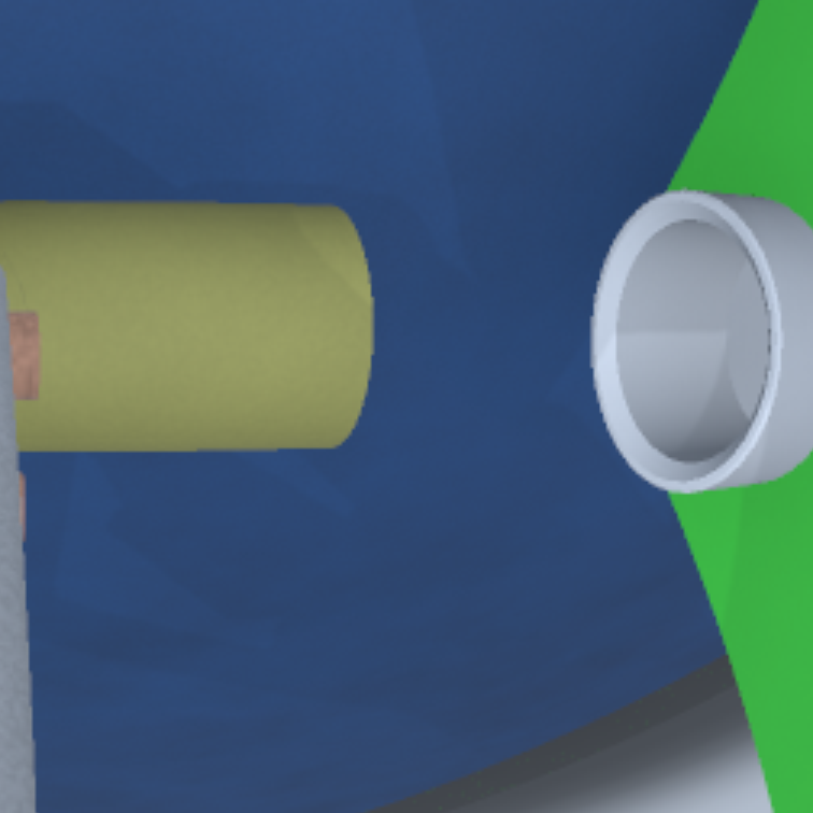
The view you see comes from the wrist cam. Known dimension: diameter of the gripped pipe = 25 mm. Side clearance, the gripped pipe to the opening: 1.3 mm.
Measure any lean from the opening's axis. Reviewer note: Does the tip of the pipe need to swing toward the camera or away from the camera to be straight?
The tip needs to swing 2° away from the camera.
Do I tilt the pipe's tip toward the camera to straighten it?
No.
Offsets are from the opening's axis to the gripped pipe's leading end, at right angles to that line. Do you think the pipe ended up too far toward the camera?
No
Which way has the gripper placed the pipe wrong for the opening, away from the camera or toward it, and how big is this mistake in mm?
Away from the camera, 7 mm.
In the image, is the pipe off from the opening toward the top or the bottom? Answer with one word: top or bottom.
top
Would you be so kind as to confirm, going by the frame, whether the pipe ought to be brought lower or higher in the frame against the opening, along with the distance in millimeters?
Lower, 2 mm
